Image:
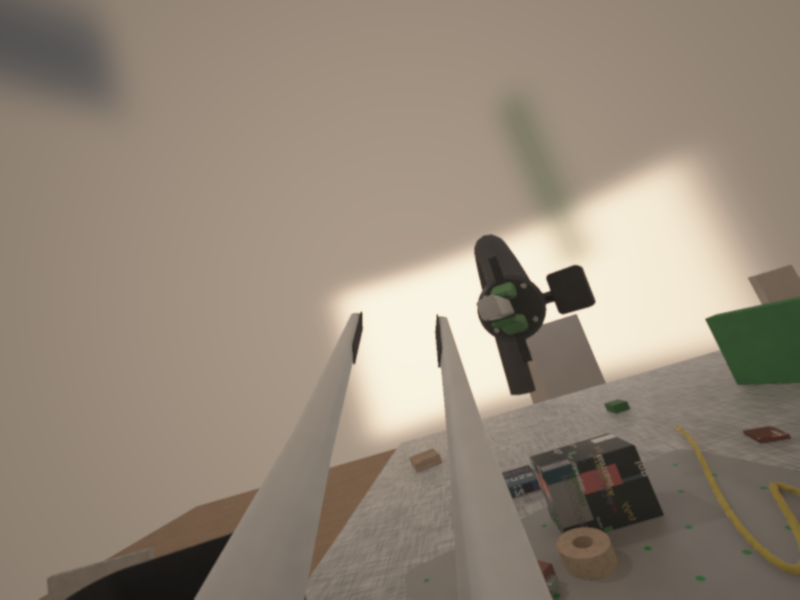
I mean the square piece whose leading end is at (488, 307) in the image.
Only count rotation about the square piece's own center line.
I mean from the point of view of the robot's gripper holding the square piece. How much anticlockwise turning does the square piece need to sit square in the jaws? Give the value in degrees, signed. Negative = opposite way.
4
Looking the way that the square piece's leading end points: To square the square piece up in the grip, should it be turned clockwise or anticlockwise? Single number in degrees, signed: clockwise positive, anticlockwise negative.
-4
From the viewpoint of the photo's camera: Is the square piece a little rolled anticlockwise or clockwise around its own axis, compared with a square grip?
anticlockwise
